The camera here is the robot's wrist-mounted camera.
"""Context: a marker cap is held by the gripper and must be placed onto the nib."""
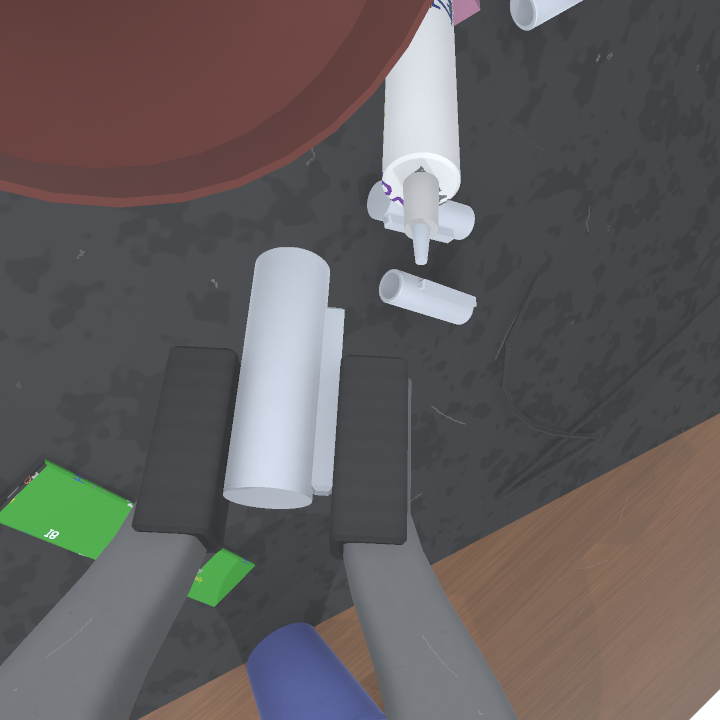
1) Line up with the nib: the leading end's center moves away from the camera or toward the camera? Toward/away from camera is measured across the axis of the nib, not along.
away
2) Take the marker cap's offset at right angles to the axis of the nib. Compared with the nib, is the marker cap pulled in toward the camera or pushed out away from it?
Pulled in
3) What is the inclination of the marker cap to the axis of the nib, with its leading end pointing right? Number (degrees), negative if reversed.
0
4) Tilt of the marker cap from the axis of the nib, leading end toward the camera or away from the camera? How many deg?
toward, 3°
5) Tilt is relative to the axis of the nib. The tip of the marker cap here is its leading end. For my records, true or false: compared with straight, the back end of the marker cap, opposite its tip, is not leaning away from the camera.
False
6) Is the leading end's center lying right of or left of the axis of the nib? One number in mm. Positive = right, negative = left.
-18.5
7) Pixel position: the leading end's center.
[293, 267]
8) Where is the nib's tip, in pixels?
[421, 261]
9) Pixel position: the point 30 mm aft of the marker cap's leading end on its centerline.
[268, 487]
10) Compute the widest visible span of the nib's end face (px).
12 px
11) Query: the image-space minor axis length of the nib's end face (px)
7 px
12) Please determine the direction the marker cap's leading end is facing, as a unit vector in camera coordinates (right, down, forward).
[0.04, -0.90, 0.44]
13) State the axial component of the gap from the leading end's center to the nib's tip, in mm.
10.4 mm
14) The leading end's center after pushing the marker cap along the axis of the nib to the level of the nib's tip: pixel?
[299, 208]
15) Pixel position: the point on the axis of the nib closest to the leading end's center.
[421, 317]
